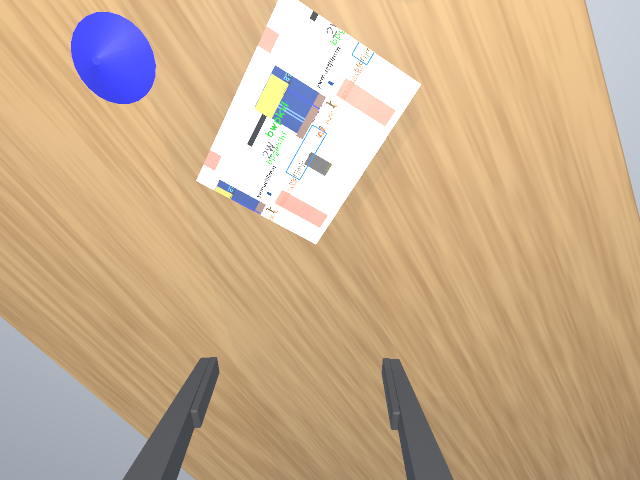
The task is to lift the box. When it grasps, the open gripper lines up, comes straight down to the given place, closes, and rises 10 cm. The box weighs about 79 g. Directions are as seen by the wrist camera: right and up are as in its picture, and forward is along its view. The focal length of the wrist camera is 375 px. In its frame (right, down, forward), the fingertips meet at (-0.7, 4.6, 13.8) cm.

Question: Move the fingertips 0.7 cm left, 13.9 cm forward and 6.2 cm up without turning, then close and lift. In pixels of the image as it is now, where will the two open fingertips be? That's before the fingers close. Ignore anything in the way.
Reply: (260, 217) and (341, 217)

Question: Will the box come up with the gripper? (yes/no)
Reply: no

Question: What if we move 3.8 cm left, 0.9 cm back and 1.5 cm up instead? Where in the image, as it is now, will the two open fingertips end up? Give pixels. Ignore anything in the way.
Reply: (102, 329) and (275, 330)

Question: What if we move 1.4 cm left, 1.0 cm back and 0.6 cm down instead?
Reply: (169, 390) and (344, 391)

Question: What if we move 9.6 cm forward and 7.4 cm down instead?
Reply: (260, 432) and (356, 433)
